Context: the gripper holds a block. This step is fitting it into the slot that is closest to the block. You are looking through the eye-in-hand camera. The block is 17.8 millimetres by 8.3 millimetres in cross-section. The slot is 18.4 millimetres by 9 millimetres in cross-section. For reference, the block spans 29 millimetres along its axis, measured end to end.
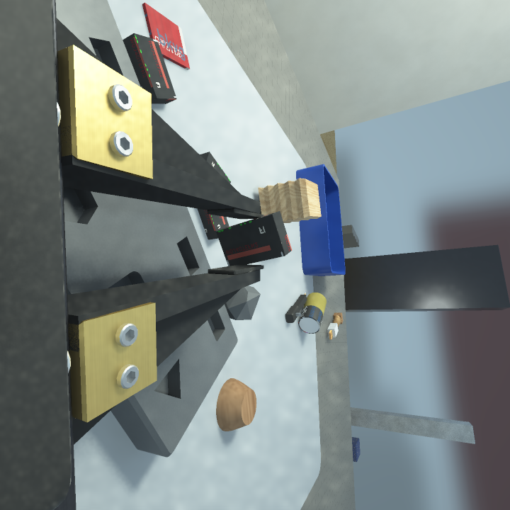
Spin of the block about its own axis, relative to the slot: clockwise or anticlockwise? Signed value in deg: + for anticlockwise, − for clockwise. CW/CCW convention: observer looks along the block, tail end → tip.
-10

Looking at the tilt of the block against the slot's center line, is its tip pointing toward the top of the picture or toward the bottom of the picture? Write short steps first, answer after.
Tip at x=227, y=247
20 mm back along its center line: x=263, y=238
If it were straight, that would be at x=266, y=242
The difference has a component of 4.9 px toward the top of the picture
At about 2.31 px/mm, that's 4.9 / 2.31 = 2.1 mm
Its tail end leans asin(2.1 / 20) = 6° that way, so its tip points toward the bottom of the picture
Final answer: down

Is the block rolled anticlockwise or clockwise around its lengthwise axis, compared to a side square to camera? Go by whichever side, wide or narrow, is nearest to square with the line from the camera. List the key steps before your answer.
Across its tip, its midline runs from x=220, y=229 to x=233, y=265
Square to the camera, that would run from x=222, y=229 to x=232, y=266
So it's rolled about 7° anticlockwise
Final answer: anticlockwise

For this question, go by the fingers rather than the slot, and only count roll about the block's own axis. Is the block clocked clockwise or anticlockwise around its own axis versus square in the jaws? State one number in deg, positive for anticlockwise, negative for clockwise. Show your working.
Across its tip, its midline runs from x=220, y=229 to x=233, y=265
Square in the fingers, that would run from x=223, y=229 to x=230, y=266
So it's rolled about 15° anticlockwise
Final answer: 15

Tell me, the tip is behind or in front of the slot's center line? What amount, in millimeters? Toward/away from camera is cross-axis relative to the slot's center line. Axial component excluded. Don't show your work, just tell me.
in front, 2.0 mm

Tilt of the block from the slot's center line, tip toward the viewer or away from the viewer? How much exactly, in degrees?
away, 4 deg

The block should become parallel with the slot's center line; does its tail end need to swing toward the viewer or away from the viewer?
away

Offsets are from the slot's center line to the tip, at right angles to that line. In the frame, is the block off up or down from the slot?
up
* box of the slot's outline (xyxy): [176, 236, 199, 276]
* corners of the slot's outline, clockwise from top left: x=176, y=243, x=186, y=236, x=199, y=267, x=190, y=276
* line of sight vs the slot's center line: 51 deg
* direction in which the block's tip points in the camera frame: [-0.85, 0.19, 0.50]
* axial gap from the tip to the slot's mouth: 24.5 mm
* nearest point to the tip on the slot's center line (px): x=229, y=251
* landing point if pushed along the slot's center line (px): x=185, y=253
